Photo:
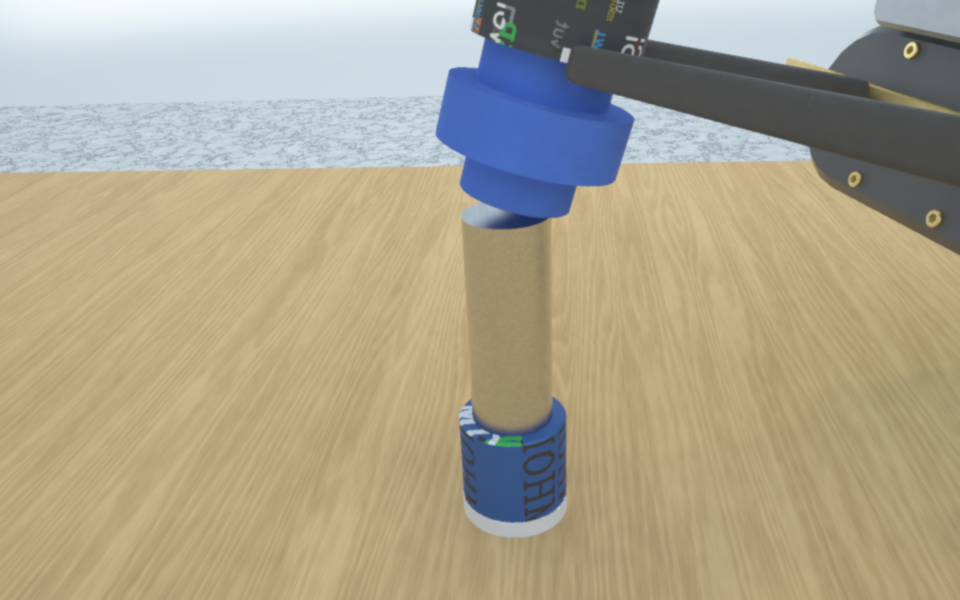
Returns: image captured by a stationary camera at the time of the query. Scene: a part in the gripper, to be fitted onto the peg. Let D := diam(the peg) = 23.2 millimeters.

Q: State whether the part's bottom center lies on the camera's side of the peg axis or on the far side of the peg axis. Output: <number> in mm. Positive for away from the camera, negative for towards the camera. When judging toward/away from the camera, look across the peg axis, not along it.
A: 1

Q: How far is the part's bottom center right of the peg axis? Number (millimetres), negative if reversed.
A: 2

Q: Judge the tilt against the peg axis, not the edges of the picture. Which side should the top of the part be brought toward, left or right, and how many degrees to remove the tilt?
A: Left, 16°

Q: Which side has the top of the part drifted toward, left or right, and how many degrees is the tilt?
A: Right, 16°

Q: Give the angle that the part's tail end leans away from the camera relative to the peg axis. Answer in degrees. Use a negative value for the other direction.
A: 2

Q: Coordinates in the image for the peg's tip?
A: [506, 213]

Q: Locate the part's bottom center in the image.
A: [514, 197]

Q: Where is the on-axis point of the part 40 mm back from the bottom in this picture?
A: [557, 37]

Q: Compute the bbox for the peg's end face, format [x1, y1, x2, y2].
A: [461, 199, 551, 229]

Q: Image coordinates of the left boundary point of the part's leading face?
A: [459, 183]

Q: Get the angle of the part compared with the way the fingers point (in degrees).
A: 90 deg

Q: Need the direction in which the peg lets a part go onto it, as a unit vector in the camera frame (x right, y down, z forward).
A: [0.04, 0.90, 0.43]

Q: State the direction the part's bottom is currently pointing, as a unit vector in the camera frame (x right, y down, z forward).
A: [-0.23, 0.89, 0.40]

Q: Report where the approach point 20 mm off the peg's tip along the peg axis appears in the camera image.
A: [503, 136]

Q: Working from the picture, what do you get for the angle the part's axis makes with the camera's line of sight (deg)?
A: 75 deg

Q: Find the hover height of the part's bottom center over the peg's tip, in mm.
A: 4 mm

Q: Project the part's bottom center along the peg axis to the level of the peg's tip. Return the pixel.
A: [514, 212]

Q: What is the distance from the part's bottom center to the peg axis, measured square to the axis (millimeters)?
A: 2 mm
